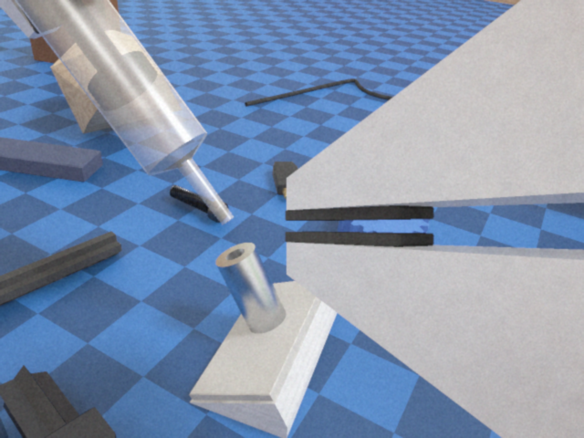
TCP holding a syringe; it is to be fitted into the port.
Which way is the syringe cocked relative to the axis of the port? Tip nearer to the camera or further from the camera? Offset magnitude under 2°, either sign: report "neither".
Nearer
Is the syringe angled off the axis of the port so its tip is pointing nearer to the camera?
Yes
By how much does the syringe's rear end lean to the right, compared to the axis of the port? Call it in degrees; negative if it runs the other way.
-11
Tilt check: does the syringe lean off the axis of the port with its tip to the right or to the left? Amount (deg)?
Right, 11°
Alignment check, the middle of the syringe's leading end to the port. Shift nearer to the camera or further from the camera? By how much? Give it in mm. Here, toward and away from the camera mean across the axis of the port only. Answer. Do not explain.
Further, 2.4 mm
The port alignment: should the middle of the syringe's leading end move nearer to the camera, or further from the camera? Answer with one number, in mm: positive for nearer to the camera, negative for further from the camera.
-2.4
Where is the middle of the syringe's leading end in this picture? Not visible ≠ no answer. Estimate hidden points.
(228, 221)
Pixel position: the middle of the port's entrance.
(235, 254)
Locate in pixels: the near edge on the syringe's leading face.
(227, 221)
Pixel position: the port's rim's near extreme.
(237, 258)
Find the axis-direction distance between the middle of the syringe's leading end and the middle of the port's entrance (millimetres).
11.1 mm
